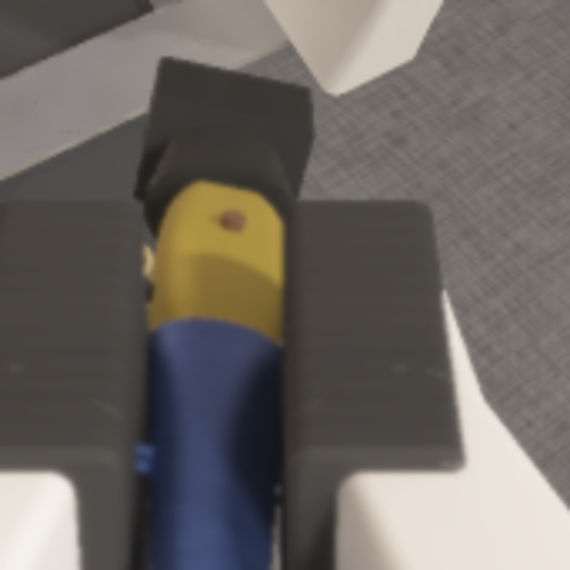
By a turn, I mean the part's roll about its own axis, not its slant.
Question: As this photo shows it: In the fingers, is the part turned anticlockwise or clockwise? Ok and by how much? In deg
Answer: clockwise, 13 deg
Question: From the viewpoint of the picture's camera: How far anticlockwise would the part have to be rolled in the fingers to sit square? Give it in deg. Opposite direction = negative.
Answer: 13
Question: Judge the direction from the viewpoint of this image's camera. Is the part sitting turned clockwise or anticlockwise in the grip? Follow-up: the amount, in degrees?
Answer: clockwise, 13 deg
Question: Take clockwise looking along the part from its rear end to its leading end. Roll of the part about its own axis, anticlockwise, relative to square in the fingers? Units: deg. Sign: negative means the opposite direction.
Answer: -13
